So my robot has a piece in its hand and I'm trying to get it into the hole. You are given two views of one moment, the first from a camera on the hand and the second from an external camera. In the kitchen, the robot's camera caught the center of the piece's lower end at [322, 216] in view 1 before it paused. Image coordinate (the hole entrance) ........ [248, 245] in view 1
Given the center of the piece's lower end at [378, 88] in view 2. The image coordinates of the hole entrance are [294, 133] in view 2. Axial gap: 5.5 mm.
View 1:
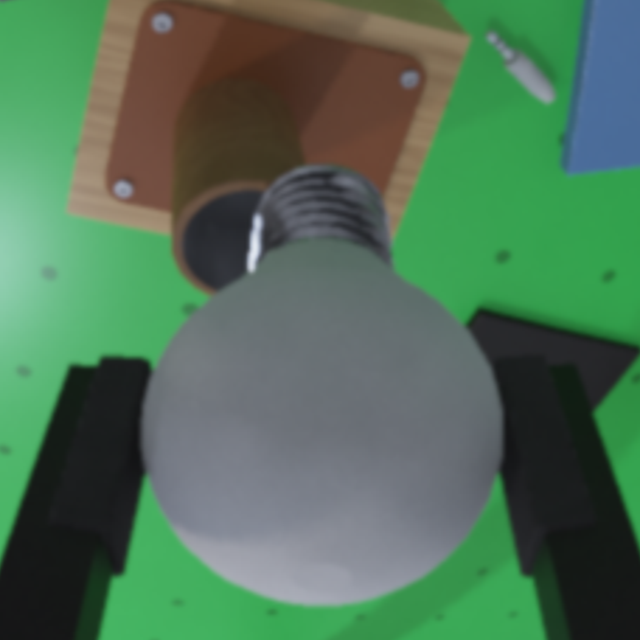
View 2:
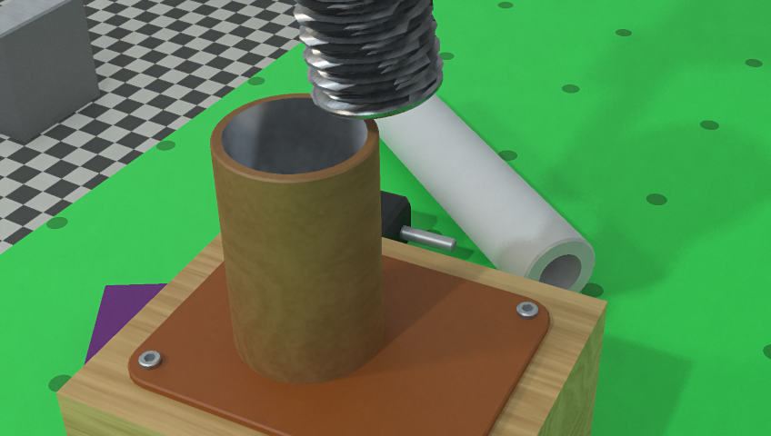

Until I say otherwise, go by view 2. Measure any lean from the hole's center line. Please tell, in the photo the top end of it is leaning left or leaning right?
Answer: left
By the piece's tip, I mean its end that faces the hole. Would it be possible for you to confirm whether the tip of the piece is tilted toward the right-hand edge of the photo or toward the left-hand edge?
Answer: It is tilted toward the right-hand edge.
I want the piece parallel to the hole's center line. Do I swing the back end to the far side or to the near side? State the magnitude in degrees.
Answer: near side, 2 degrees
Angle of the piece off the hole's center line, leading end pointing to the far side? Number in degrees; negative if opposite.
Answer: -2
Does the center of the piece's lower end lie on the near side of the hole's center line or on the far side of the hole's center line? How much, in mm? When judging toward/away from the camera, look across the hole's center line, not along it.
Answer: far side, 6.1 mm
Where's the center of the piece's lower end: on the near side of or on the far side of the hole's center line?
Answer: far side
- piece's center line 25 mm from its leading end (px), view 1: [322, 296]
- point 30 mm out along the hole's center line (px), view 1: [261, 343]
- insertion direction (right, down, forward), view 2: [0.02, 0.81, 0.58]
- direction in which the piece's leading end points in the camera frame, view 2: [0.16, 0.82, 0.55]
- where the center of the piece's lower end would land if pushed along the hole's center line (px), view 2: [379, 113]
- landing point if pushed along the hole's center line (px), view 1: [318, 201]
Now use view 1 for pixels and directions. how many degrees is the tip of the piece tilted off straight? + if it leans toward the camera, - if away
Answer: -2°
